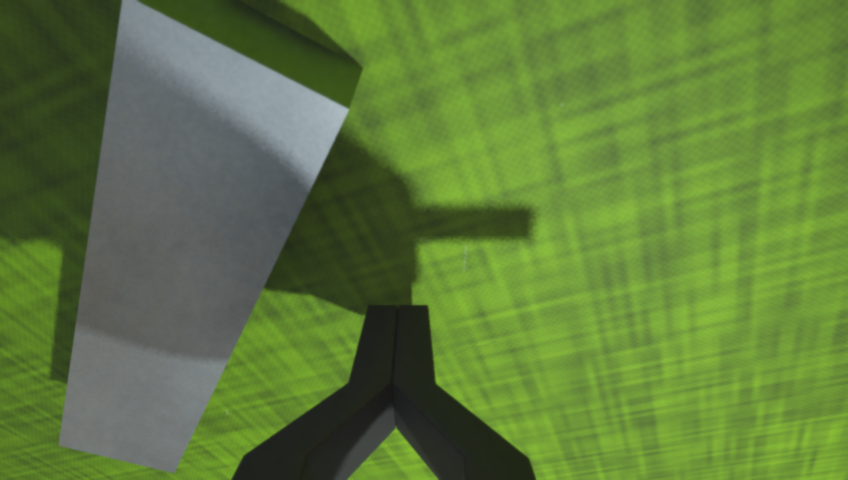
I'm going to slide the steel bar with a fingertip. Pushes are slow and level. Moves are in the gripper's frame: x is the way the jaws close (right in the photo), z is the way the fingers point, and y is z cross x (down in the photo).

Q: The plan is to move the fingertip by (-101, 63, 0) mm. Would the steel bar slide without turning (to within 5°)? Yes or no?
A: No
